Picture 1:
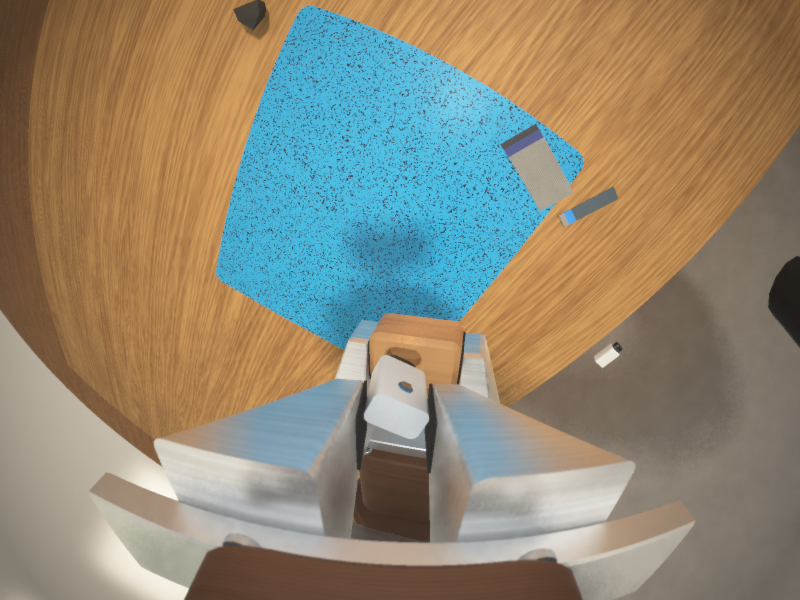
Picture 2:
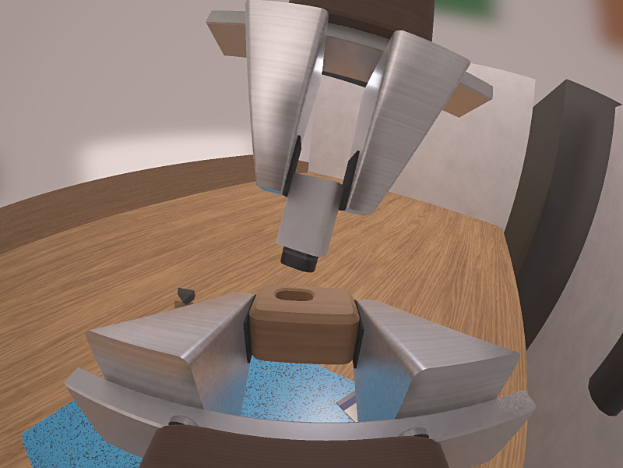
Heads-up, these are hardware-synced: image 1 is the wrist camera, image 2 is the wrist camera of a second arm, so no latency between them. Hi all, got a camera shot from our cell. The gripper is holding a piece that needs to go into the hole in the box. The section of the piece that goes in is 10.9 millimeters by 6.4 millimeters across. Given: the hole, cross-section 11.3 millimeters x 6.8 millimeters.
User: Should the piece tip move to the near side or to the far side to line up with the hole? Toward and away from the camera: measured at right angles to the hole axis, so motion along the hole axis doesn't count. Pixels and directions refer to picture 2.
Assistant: Near side
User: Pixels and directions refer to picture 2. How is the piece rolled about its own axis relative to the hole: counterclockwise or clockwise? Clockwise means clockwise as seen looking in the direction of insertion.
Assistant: Clockwise
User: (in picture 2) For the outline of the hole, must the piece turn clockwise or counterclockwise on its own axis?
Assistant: Counterclockwise
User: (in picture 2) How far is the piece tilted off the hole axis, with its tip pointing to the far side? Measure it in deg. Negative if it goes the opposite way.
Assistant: -8
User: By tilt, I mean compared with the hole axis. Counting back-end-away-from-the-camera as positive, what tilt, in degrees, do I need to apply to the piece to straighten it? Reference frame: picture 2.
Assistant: -8 degrees
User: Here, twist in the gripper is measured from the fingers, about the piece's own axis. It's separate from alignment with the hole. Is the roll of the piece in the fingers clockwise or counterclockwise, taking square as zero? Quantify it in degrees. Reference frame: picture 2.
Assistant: Clockwise, 24°
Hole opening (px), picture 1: (402, 358)
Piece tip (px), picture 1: (398, 366)
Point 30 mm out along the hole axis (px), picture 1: (377, 422)
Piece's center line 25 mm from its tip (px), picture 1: (396, 415)
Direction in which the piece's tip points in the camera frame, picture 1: [0.02, -0.27, 0.96]
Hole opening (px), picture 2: (294, 294)
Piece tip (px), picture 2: (297, 266)
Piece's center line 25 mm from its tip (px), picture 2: (318, 182)
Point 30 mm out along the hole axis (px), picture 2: (298, 190)
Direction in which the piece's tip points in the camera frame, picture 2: [-0.24, 0.97, 0.09]
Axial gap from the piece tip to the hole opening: 7.9 mm
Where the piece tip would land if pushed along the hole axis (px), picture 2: (296, 291)
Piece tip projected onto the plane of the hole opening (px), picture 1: (404, 352)
